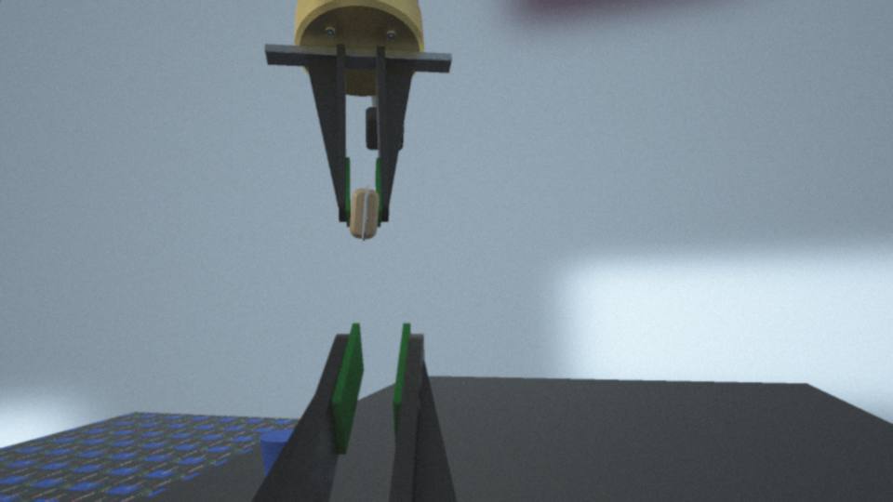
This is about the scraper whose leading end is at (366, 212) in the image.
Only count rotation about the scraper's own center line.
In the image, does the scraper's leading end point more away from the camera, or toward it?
toward

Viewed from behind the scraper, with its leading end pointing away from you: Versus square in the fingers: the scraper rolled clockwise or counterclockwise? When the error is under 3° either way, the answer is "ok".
counterclockwise

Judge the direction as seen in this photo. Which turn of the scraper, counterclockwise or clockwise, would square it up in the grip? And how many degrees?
counterclockwise, 5°
